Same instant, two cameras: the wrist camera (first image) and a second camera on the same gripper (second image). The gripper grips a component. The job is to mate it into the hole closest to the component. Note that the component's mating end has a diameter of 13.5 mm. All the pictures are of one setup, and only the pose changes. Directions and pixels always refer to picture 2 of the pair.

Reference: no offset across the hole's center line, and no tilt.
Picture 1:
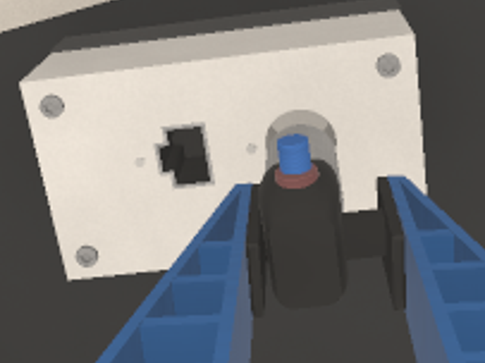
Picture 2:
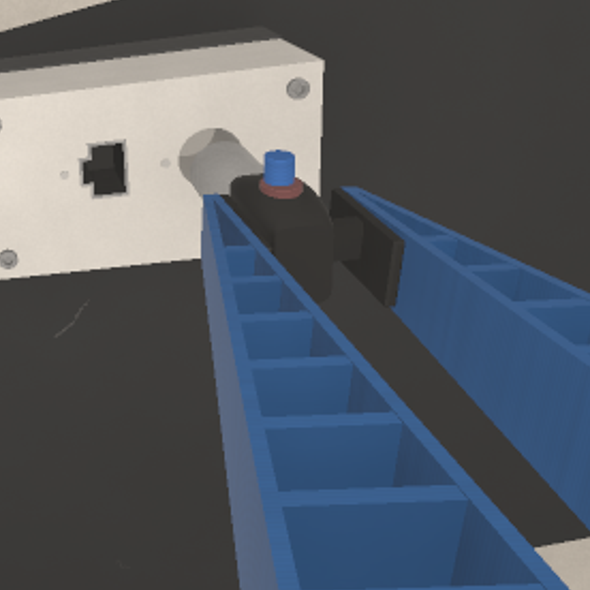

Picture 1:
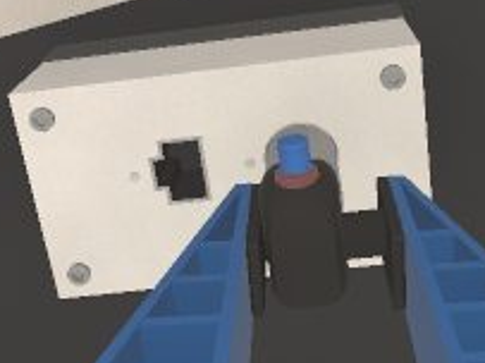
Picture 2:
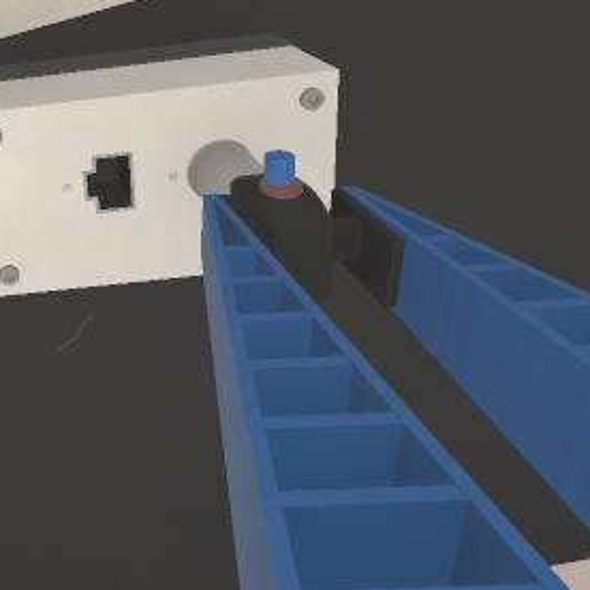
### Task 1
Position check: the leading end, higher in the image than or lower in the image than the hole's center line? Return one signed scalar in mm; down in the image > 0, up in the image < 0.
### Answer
-0.3

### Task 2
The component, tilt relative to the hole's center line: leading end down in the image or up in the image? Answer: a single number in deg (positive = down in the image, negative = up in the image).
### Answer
0.0

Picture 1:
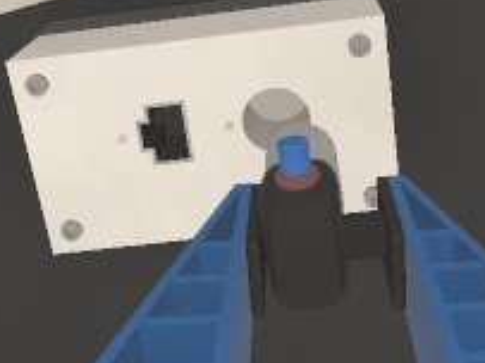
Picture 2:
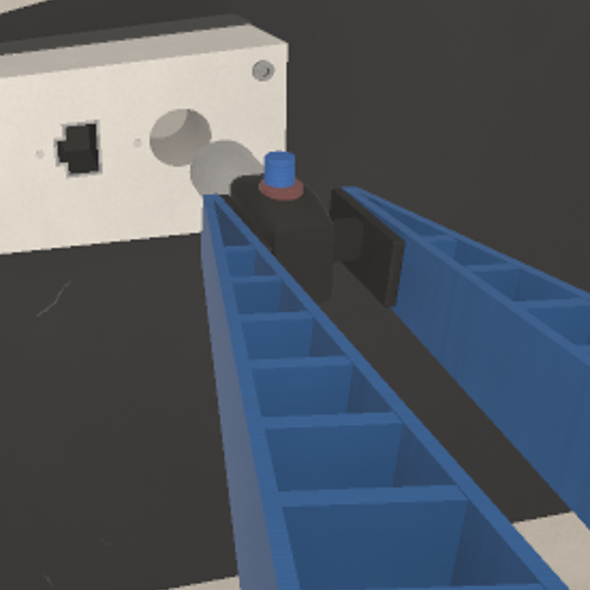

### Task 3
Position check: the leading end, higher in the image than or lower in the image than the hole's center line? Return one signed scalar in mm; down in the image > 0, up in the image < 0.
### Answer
1.7

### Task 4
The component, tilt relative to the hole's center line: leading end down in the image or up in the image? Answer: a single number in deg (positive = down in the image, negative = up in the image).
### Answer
-0.9
